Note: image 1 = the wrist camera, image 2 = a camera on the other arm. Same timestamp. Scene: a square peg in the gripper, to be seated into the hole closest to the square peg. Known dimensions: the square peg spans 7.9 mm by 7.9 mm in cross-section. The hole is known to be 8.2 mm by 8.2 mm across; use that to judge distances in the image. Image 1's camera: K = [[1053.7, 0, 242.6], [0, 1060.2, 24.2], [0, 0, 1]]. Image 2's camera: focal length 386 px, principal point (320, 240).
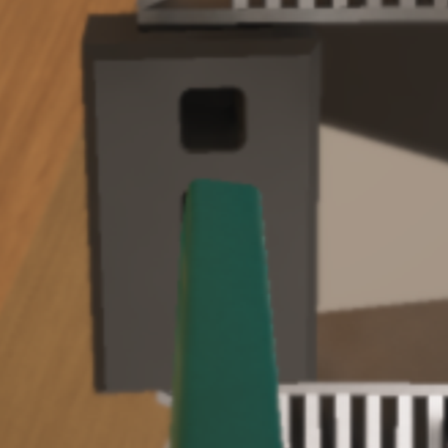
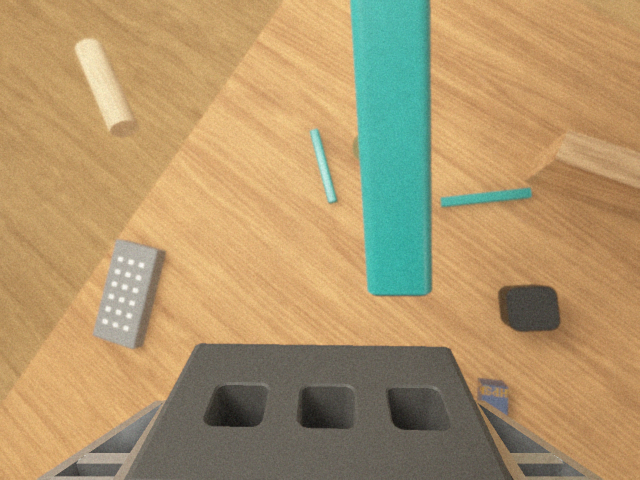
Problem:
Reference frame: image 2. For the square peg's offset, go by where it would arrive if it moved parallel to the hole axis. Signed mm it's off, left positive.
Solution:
4 mm

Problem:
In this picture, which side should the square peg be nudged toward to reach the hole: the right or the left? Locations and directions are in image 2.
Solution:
It should be nudged toward the right.

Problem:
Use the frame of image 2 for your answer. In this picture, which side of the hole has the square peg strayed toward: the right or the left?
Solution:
It has strayed toward the left.

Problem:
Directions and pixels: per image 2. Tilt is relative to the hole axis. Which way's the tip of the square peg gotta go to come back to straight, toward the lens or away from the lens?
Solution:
Away

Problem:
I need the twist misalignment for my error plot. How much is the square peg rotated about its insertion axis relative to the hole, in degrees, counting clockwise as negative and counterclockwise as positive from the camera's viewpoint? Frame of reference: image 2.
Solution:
-9°

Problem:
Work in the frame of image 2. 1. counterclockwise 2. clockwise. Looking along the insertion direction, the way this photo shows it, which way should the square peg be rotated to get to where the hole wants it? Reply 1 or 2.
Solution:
1

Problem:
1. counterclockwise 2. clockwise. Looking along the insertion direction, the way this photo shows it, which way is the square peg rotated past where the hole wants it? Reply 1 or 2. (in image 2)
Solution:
2

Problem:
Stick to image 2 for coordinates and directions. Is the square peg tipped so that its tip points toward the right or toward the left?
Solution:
Its tip points toward the right.

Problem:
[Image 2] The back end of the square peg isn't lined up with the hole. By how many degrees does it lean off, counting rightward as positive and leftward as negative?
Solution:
-6°
